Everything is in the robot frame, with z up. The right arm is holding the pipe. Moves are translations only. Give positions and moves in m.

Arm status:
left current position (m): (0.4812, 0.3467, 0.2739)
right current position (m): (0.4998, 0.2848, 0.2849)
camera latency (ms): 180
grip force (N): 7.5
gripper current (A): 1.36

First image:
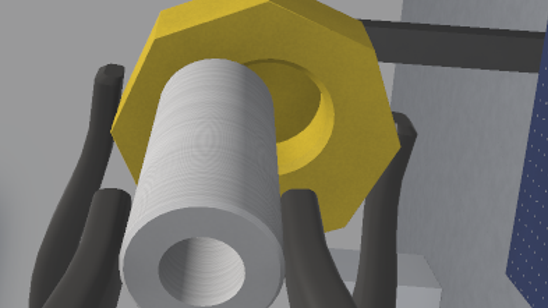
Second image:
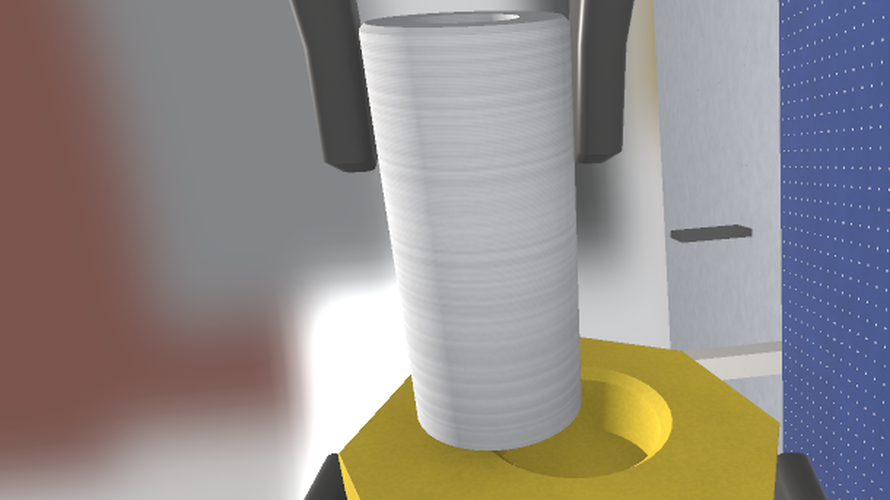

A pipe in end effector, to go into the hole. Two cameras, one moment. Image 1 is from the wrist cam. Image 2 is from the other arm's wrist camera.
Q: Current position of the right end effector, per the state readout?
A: (0.4998, 0.2848, 0.2849)
